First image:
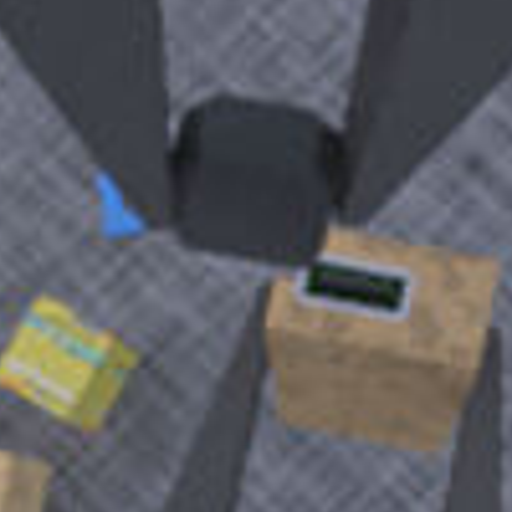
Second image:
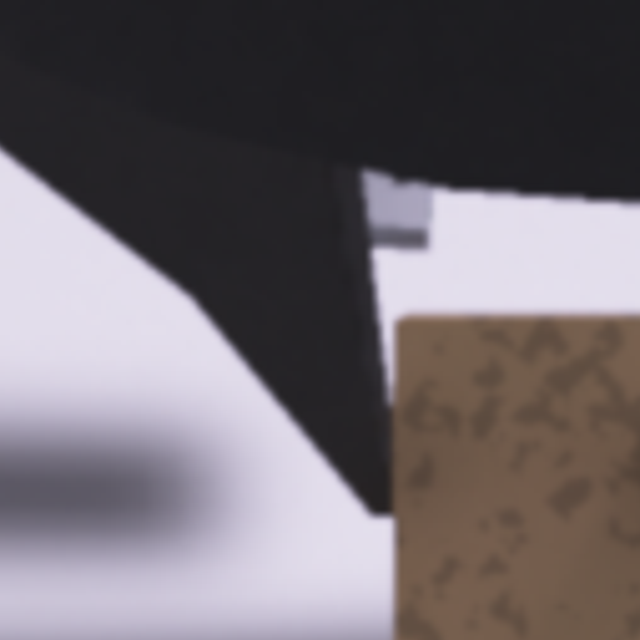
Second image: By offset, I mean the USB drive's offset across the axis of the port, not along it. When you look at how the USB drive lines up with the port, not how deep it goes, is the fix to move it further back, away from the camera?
Yes
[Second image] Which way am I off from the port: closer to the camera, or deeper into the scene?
Closer to the camera.
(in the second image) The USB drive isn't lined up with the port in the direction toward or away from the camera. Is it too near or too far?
Too near
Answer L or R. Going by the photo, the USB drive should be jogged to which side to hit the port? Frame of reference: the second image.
R
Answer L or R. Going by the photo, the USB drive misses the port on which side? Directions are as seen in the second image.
L
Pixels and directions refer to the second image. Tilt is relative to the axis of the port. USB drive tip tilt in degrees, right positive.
-5
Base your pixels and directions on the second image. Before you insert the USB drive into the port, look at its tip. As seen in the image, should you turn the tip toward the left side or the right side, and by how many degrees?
The right side, 5 degrees
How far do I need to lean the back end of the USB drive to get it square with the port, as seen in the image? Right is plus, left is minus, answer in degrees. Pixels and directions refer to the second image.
-5°
